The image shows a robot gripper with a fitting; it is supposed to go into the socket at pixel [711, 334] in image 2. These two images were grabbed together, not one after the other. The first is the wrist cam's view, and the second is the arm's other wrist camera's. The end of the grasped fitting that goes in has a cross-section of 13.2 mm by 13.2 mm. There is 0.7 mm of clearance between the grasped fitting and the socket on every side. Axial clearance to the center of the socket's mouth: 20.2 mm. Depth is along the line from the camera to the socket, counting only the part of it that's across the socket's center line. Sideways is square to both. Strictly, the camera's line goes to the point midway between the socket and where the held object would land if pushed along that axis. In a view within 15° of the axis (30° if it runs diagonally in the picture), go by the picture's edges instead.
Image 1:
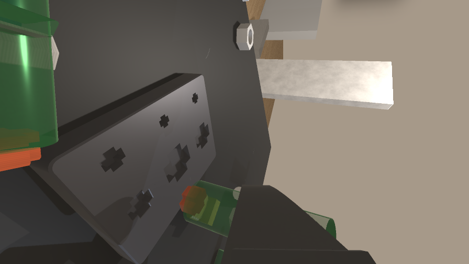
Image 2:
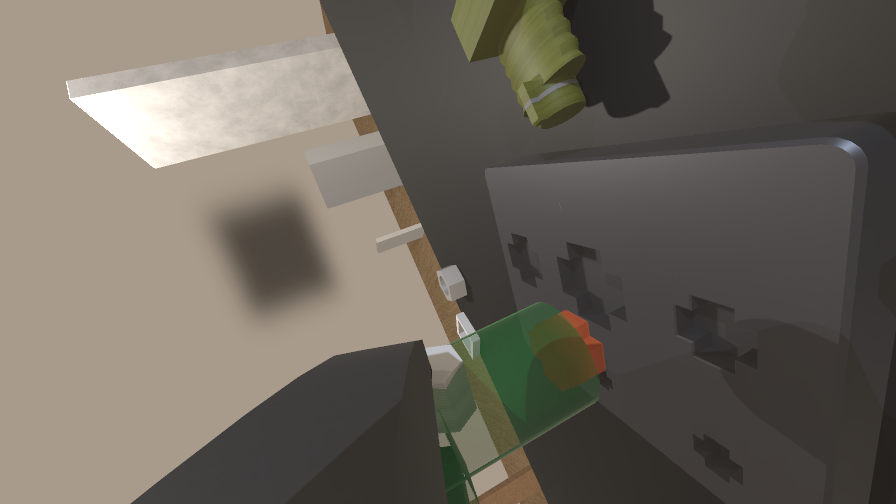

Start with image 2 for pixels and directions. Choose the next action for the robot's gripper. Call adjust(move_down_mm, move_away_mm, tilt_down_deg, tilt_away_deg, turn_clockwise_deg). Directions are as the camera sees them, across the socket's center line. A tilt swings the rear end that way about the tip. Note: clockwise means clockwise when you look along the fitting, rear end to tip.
adjust(10.7, -7.6, 0, 0, -2)

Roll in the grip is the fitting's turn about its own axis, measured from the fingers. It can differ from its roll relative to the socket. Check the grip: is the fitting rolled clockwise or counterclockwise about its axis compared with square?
counterclockwise
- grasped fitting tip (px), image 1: [187, 197]
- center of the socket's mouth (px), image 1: [141, 204]
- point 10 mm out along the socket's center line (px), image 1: [155, 210]
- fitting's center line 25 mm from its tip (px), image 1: [227, 211]
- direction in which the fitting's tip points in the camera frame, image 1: [-0.93, -0.16, 0.33]
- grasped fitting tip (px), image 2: [581, 340]
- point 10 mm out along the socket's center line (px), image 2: [675, 357]
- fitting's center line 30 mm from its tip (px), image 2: [456, 407]
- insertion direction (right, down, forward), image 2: [0.90, -0.35, 0.26]
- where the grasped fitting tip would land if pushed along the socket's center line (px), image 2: [651, 303]
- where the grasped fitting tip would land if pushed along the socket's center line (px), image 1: [158, 187]
